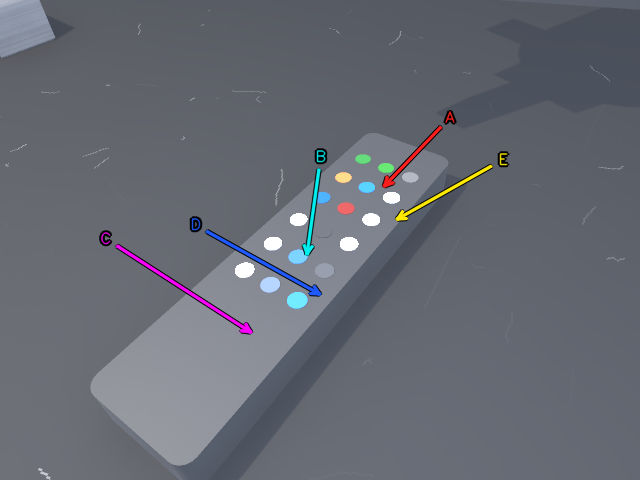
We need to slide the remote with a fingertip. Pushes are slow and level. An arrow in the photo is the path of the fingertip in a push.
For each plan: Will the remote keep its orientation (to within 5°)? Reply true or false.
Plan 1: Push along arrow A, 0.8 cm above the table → true
